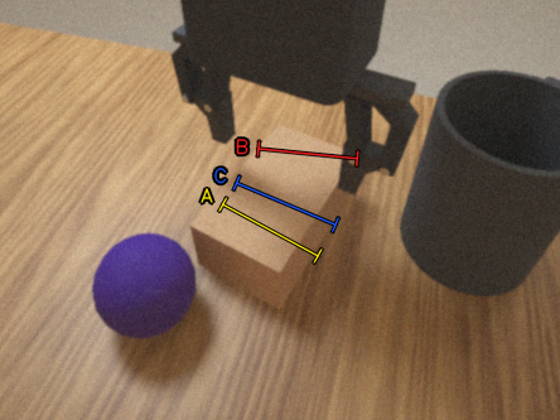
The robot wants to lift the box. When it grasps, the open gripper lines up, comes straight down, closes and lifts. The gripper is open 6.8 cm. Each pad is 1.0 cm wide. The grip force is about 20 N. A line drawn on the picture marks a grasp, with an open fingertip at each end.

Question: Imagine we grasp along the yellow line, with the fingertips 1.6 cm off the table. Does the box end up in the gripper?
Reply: Yes.
